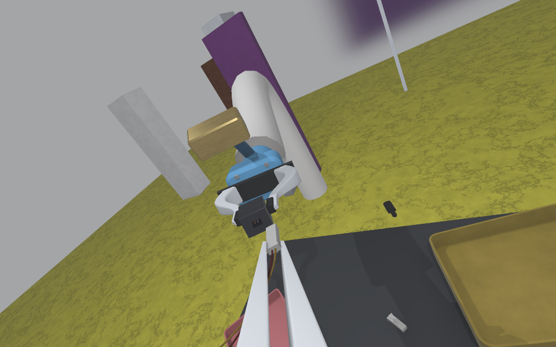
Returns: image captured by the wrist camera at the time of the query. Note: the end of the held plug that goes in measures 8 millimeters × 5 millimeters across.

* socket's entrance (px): (256, 223)
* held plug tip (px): (272, 227)
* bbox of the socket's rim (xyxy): [250, 218, 263, 228]
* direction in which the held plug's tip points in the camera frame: [-0.06, -0.42, 0.90]
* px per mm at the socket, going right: 1.3
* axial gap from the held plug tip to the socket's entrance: 11 mm
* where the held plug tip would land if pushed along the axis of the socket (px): (270, 220)

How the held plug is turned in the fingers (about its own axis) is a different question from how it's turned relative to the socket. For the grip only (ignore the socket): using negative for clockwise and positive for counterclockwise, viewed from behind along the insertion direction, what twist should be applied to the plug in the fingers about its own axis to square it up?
-31°

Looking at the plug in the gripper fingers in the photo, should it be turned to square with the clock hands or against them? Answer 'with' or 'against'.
with

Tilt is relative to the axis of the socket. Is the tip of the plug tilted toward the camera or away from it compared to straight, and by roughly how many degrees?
Toward the camera, 7°

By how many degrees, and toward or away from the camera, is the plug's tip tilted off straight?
7 degrees, toward the camera.

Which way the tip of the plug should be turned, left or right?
It should be turned to the left.

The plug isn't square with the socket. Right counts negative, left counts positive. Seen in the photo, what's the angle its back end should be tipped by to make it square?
-5°

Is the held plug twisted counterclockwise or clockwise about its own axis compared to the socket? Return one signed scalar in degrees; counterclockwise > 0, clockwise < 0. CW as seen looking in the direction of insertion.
8

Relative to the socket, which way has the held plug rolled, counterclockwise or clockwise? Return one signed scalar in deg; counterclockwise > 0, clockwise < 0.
8
